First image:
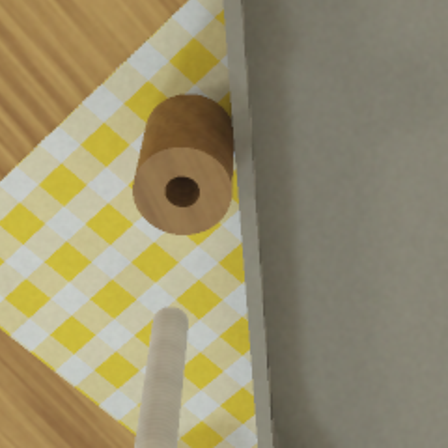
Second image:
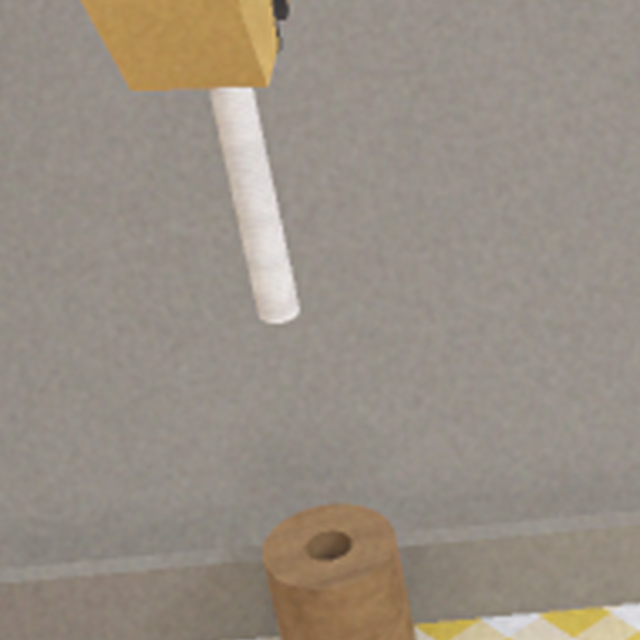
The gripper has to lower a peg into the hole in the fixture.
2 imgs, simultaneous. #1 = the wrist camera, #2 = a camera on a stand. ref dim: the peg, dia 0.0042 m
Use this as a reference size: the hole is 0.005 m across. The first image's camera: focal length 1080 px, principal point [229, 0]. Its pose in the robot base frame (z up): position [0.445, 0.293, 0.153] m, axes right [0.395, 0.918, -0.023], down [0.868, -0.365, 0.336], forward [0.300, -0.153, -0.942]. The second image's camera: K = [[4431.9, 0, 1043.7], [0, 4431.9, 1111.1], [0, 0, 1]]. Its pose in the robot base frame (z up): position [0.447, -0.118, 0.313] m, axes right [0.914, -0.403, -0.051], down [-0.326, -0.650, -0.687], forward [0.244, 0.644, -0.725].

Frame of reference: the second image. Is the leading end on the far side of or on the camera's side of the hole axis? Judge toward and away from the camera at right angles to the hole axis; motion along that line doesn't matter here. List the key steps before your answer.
The second image: leading end at [278, 310], hole at [328, 546]
The first image: leading end at [170, 321], hole at [182, 191]
Let g be the gap along the axis, d the offset away from the second image's camera, and s the offset to the right in the second image
s ≈ 0.1 mm
In the second image it looks 24.0 mm out along the axis: 0.79 g + 0.62 d = 24.0
In the first image it looks 0.6 mm across the axis (right is positive): 0.94 d + 0.35 s = 0.6
Solving: g = 29.9 mm, d = 0.6 mm
=> far side

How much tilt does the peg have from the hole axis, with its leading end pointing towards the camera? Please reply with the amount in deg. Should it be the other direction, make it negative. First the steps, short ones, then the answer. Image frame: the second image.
Leading end at [278, 310]
20 mm back along its center line: [242, 143]
If it were straight, that would be at [242, 143]
The difference has a component of 0.0 px towards the camera
At about 5.74 px/mm, that's 0.0 / 5.74 = 0.0 mm
Its tail end leans asin(0.0 / 20) = 0° that way
=> 0

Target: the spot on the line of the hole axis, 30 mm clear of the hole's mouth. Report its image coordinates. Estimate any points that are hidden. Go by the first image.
[165, 322]

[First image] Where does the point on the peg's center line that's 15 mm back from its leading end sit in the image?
[159, 411]

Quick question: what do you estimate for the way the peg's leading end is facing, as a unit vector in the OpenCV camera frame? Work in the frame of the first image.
[0.02, -0.34, 0.94]

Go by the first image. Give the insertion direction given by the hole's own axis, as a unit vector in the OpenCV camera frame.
[0.02, -0.34, 0.94]

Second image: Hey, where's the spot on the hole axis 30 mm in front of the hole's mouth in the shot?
[278, 314]

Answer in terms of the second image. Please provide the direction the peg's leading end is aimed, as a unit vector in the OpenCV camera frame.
[0.05, 0.69, 0.73]

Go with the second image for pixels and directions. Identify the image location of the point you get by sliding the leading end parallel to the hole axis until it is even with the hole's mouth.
[328, 542]

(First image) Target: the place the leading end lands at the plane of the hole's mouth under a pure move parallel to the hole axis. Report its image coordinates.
[186, 191]
